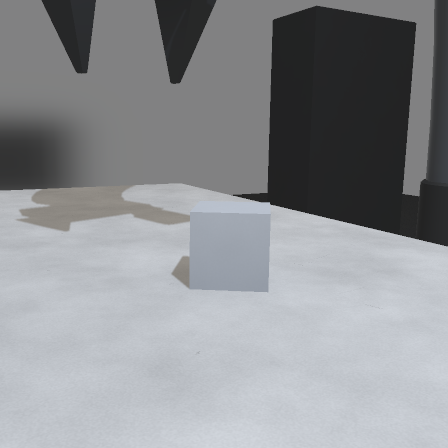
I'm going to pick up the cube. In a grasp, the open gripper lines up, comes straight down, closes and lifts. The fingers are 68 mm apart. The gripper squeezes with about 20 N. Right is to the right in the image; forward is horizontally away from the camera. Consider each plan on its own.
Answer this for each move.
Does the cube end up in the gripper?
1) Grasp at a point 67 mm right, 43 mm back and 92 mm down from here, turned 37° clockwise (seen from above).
No.
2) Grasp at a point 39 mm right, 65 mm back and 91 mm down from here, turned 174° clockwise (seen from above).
No.
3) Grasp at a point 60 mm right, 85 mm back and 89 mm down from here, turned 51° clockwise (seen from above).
Yes.
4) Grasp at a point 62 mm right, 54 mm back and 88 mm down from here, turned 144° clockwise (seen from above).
Yes.
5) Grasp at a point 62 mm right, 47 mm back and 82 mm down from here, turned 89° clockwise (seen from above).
No.
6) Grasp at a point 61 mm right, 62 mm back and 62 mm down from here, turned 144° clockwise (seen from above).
No.
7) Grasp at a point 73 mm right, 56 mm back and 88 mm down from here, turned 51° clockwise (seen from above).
Yes.
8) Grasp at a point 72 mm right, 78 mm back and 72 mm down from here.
No.
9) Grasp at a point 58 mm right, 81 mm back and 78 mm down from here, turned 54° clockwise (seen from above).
Yes.
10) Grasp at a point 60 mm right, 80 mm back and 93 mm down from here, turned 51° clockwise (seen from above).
Yes.
